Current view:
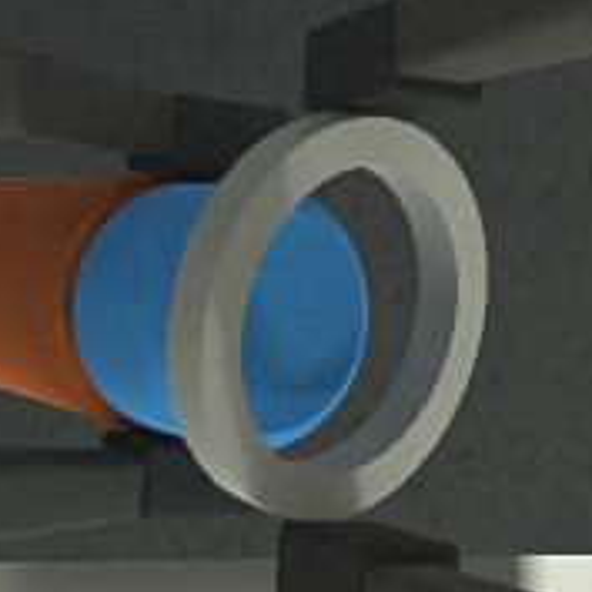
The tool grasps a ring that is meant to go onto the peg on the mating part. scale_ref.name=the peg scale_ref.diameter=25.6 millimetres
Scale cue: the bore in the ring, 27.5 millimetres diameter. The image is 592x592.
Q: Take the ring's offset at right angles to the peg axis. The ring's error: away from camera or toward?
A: Away from the camera.

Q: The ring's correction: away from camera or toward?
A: Toward the camera.

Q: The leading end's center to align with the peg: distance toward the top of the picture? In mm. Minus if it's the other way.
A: -1

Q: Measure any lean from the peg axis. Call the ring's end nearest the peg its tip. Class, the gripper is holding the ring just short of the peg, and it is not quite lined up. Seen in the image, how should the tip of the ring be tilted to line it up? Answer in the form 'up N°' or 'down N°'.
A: down 6°

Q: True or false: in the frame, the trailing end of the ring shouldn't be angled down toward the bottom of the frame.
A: True

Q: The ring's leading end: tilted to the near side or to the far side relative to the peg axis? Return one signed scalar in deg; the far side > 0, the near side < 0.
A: -13
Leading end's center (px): [317, 311]
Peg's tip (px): [269, 319]
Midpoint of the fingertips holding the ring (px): [337, 317]
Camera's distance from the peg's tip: 13.8 cm
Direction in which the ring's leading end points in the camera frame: [-0.63, -0.16, 0.76]
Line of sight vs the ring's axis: 48 degrees
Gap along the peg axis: 7 mm
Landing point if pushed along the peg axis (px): [277, 306]
